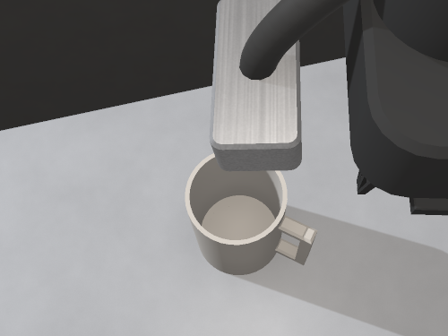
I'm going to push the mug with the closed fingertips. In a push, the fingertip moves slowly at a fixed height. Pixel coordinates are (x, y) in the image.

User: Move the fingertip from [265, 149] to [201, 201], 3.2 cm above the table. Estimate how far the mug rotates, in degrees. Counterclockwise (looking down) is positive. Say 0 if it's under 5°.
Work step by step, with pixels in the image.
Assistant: In the image, it goes mostly left.
The center of mass is at [244, 221].
The push's line passes above the center of mass.
Pushing left, above the center of mass, turns it counterclockwise.
Answer: 44
